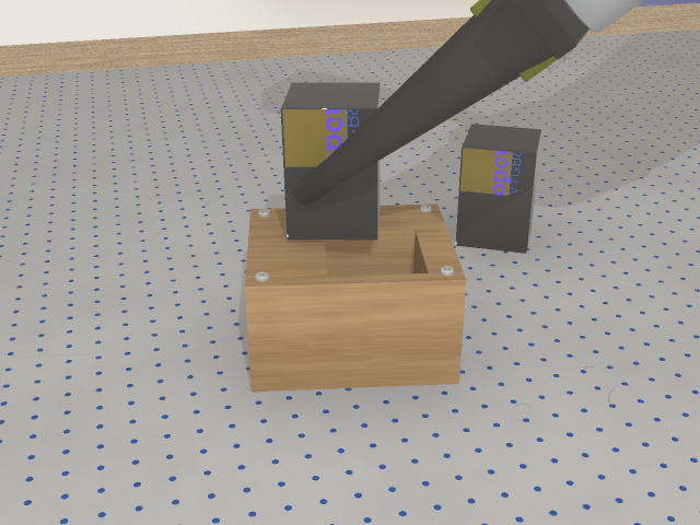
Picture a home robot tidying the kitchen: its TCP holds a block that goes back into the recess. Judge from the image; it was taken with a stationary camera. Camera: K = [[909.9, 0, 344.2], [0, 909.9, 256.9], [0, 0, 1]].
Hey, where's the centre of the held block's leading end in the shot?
(335, 221)

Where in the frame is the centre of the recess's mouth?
(373, 251)

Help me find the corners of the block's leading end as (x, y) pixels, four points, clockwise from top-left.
(296, 204), (380, 204), (377, 240), (287, 239)

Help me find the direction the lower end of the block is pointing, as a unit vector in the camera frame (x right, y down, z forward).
[0.02, 0.90, 0.44]

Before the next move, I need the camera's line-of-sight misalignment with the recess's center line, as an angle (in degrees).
63.0 deg

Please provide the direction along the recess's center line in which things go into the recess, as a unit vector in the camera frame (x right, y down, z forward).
[0.00, 0.89, 0.46]

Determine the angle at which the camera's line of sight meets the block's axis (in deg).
66.0 deg

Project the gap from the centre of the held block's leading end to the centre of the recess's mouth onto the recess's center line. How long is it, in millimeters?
3 mm

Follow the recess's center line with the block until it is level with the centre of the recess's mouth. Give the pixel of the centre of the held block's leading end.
(335, 227)

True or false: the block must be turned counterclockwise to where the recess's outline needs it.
True

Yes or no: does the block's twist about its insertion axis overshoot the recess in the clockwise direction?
Yes

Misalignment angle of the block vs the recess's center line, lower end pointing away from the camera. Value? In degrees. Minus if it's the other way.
-1.1

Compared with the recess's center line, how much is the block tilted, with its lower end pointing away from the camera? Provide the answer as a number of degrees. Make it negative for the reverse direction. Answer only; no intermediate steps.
-1.1

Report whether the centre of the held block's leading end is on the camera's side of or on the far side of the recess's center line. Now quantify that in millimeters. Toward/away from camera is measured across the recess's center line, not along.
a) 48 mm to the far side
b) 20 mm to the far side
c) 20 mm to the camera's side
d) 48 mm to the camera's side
b

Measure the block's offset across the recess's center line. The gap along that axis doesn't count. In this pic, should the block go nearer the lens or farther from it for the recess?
Nearer

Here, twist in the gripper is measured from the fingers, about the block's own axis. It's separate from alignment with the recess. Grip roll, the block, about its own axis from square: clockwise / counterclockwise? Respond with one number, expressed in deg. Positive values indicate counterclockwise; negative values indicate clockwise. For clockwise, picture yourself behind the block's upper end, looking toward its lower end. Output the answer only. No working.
20.1

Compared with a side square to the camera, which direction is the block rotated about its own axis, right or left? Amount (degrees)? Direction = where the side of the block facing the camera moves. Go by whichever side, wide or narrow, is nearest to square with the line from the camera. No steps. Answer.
left, 4.5 deg

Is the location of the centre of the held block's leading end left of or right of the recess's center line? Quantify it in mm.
left, 14 mm

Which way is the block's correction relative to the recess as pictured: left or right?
Right
